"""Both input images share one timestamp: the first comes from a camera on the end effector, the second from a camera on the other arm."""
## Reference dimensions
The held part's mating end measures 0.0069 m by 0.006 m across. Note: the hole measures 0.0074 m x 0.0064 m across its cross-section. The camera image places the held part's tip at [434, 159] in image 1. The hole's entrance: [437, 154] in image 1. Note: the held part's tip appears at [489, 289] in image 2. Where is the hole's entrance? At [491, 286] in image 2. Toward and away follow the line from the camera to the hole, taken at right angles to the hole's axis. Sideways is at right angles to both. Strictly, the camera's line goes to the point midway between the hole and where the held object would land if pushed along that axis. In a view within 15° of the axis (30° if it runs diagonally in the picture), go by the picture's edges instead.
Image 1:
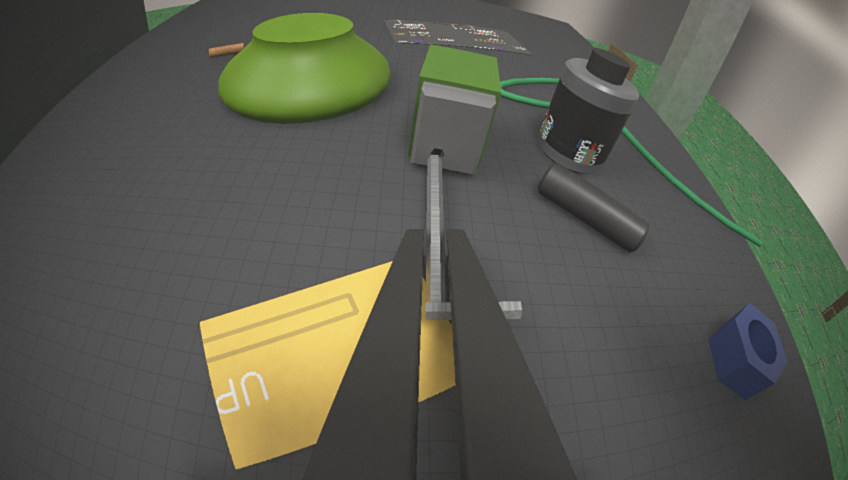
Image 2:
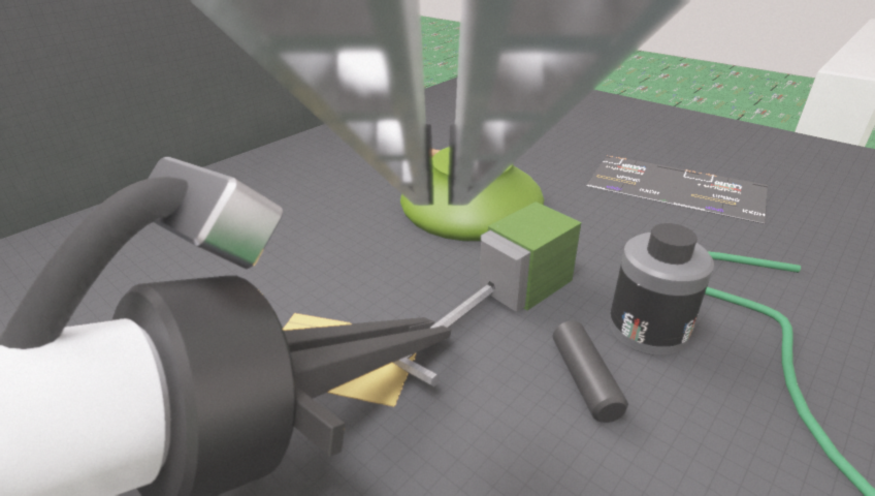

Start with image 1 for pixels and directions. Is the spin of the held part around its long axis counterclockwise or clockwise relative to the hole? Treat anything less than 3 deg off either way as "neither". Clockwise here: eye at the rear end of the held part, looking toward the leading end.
Counterclockwise

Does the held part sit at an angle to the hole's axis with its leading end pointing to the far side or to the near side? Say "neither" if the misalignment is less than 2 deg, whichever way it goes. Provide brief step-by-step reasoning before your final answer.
If it were straight, the held part would be seen about 36° from end-on
It's seen about 37° from end-on
Its rear end leans 37 - 36 = 1° to the far side, so its leading end points to the near side
=> neither

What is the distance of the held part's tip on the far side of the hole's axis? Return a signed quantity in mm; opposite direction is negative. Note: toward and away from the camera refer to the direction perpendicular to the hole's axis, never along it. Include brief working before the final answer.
Image 1: leading end at [434, 159], hole at [437, 154]
Image 2: leading end at [489, 289], hole at [491, 286]
Let g be the gap along the axis, d the offset away from image 1's camera, and s the offset to the right in image 1
s ≈ -1.0 mm
In image 1 it looks 2.7 mm out along the axis: 0.58 g + 0.81 d = 2.7
In image 2 it looks 2.1 mm out along the axis: 0.81 g + 0.43 d - 0.4 s = 2.1
Solving: g = 0.5 mm, d = 3.0 mm
=> 3.0
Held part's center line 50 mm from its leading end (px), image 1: [435, 237]
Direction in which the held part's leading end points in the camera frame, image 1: [0.00, -0.77, 0.64]
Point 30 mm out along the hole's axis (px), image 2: [457, 306]
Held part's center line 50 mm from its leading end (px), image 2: [437, 329]
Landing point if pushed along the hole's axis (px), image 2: [490, 289]
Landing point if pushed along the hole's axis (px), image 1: [434, 158]
